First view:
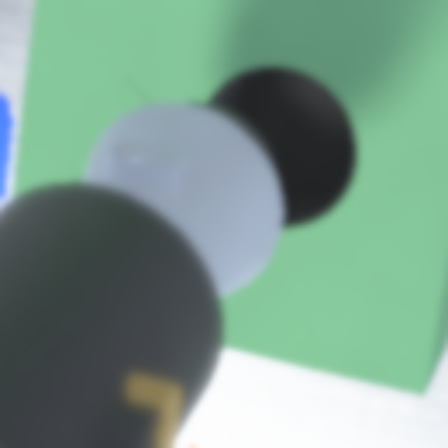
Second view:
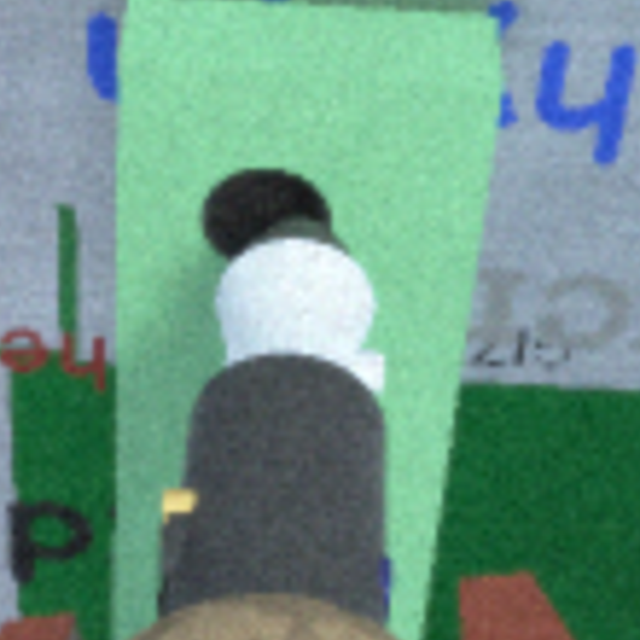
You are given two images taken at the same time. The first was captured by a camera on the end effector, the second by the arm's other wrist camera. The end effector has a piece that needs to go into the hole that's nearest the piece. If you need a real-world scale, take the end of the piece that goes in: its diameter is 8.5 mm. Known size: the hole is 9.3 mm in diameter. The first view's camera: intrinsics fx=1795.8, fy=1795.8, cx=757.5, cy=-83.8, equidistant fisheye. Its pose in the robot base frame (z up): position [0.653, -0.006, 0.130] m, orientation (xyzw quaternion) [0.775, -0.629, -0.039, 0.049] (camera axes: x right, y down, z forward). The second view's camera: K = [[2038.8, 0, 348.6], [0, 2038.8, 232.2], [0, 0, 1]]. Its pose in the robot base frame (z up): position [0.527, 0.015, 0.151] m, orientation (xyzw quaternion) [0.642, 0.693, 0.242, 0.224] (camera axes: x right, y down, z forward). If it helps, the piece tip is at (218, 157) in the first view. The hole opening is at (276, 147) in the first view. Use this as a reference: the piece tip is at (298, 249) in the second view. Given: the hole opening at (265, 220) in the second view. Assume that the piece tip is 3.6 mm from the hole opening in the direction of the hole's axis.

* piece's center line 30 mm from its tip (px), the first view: (25, 397)
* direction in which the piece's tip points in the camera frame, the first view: [0.00, -0.21, 0.98]
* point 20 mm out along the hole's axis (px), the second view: (256, 403)
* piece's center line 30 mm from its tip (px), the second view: (281, 521)
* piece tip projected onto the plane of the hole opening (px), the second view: (299, 219)
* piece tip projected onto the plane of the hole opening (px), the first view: (235, 141)
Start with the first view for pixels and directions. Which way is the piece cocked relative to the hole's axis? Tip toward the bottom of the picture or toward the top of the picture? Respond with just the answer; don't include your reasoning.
up
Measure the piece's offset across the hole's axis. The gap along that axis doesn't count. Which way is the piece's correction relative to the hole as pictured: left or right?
Right
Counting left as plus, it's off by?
2.5 mm
